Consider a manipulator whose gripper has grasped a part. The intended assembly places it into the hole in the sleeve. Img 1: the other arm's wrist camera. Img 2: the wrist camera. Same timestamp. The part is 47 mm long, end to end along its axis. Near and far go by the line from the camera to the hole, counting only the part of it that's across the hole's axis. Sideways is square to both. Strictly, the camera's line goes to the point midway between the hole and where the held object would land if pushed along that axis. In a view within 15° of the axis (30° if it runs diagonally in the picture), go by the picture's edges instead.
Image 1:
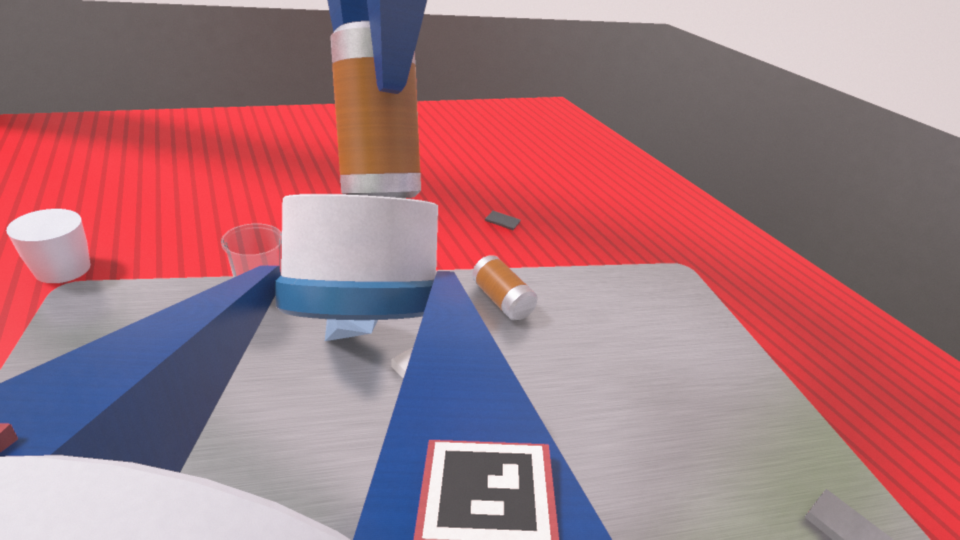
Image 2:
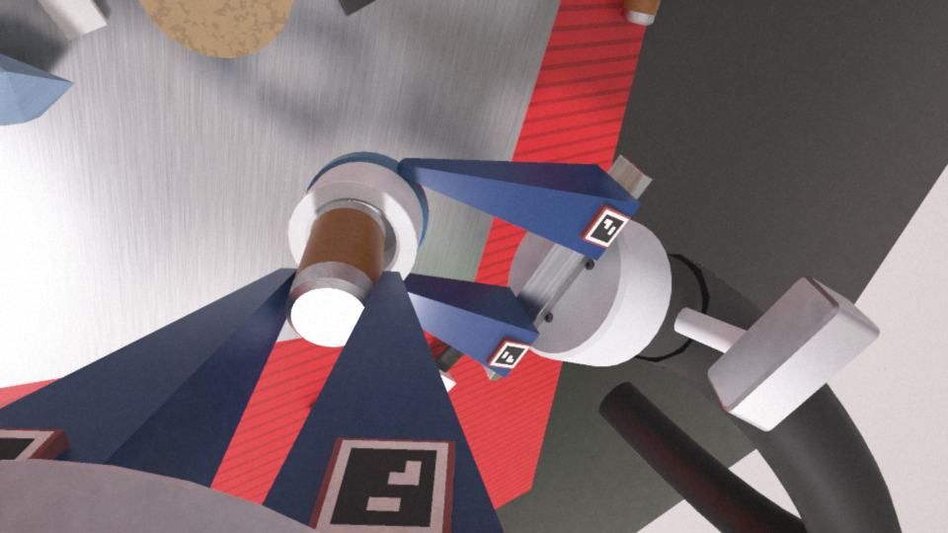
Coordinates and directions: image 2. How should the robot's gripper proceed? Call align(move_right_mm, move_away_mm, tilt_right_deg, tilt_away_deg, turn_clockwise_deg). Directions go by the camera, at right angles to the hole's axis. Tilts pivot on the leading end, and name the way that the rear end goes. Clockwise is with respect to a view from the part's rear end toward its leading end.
align(2.7, 5.1, -8, -3, 0)
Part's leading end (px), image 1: [382, 198]
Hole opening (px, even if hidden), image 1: [362, 202]
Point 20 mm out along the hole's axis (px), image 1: [364, 134]
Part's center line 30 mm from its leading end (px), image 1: [376, 94]
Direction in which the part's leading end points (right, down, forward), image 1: [0.03, 0.99, 0.17]
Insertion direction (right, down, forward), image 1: [-0.03, 1.00, 0.04]
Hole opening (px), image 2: [352, 242]
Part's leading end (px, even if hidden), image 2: [350, 229]
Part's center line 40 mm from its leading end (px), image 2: [333, 301]
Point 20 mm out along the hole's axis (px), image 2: [338, 269]
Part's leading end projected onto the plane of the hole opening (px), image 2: [351, 227]
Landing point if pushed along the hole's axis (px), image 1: [381, 203]

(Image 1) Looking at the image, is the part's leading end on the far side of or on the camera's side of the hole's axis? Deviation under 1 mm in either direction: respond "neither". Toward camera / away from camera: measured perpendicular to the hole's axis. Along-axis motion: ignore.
Far side
